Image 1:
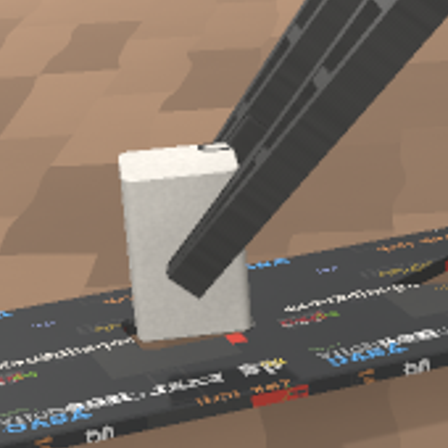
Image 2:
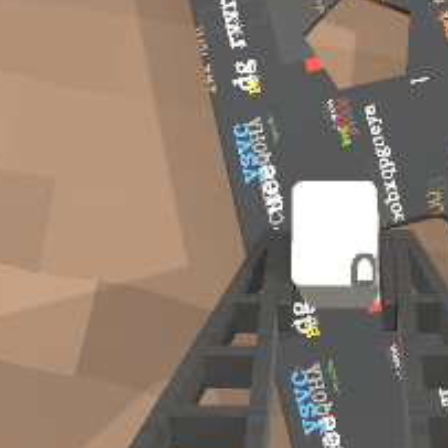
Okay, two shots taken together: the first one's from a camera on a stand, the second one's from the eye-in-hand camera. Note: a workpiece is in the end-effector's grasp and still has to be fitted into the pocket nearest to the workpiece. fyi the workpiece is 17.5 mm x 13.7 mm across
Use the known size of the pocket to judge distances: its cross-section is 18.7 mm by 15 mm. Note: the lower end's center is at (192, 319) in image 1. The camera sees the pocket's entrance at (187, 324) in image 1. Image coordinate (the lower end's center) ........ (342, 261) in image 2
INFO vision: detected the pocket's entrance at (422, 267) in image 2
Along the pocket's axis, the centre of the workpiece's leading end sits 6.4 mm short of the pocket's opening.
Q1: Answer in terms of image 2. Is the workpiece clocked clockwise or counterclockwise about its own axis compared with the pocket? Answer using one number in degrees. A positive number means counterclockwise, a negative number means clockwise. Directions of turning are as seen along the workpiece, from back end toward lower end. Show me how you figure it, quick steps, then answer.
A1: Across its lower end, its midline runs from (305, 262) to (379, 261)
Matched to the pocket, that would run from (306, 270) to (378, 252)
So it's rolled about 14° clockwise
Answer: -14

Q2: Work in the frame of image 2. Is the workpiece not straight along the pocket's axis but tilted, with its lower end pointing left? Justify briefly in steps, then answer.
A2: Lower end at (342, 261)
20 mm back along its center line: (336, 240)
If it were straight, that would be at (342, 240)
The difference has a component of 6.7 px left
At about 5.96 px/mm, that's 6.7 / 5.96 = 1.1 mm
Its back end leans asin(1.1 / 20) = 3° that way, so its lower end points right
Answer: No

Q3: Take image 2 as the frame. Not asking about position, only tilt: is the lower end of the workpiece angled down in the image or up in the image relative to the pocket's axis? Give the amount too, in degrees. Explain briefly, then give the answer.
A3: Lower end at (342, 261)
20 mm back along its center line: (336, 240)
If it were straight, that would be at (342, 240)
The difference has a component of 0.1 px down in the image
At about 5.83 px/mm, that's 0.1 / 5.83 = 0.0 mm
Its back end leans asin(0.0 / 20) = 0° that way
Answer: 0°

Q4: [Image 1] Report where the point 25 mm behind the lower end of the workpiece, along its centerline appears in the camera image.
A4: (178, 167)

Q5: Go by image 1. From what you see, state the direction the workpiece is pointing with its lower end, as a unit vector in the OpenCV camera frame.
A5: [0.07, 0.93, 0.37]

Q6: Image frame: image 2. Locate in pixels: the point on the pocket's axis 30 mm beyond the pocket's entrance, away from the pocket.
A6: (437, 234)

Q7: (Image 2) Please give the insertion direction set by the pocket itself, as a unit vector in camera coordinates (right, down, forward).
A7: [0.00, 0.25, 0.97]

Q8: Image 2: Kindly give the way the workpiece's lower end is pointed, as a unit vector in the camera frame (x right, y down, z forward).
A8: [0.06, 0.25, 0.97]

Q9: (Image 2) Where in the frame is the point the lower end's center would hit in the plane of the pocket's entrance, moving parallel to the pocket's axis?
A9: (342, 268)

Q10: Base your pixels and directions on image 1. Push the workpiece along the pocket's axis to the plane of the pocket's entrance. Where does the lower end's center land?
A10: (196, 358)

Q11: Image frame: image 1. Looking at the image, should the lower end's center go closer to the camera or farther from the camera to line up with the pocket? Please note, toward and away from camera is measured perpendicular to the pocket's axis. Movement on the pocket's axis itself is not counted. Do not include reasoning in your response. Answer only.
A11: Farther
